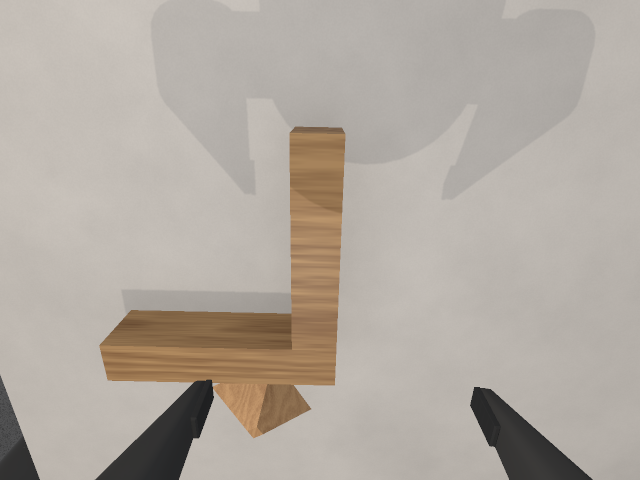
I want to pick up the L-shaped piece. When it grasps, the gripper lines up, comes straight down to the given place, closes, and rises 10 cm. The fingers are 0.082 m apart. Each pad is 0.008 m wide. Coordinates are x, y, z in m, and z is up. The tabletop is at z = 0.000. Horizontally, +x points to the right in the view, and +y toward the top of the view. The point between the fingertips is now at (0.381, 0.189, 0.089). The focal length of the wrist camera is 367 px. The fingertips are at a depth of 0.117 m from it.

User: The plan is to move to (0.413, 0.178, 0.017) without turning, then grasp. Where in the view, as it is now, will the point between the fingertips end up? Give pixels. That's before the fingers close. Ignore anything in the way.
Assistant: (399, 303)

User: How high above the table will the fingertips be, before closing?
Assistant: 0.017 m

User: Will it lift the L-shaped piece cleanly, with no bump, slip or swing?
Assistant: No.

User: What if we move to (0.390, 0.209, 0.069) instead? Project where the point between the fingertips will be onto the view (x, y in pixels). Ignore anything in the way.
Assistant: (367, 305)

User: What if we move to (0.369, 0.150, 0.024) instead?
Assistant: (312, 357)

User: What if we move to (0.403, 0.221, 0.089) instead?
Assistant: (421, 306)

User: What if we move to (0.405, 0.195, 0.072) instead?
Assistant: (409, 344)

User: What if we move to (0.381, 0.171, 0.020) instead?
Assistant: (335, 319)

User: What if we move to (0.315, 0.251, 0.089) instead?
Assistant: (92, 203)

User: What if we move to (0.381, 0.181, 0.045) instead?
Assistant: (337, 331)

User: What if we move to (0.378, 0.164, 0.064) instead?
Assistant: (331, 394)
